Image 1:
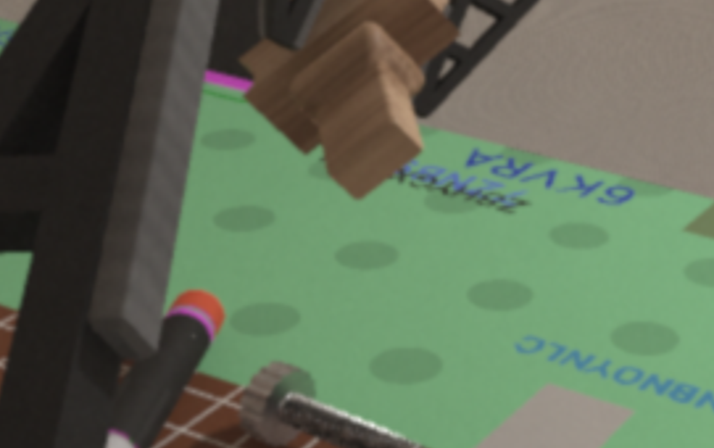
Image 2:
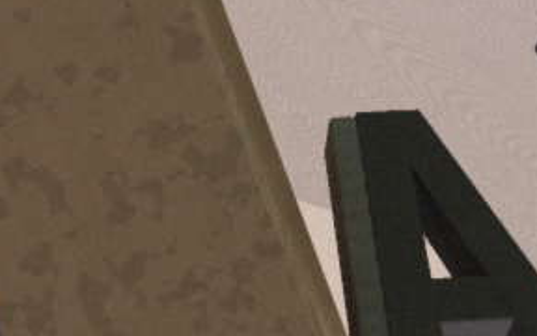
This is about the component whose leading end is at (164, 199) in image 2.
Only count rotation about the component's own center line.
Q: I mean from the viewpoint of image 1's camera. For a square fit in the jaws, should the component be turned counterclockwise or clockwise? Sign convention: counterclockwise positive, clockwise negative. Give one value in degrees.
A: 18
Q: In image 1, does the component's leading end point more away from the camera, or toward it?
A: toward
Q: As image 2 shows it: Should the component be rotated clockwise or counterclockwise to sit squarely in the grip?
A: clockwise
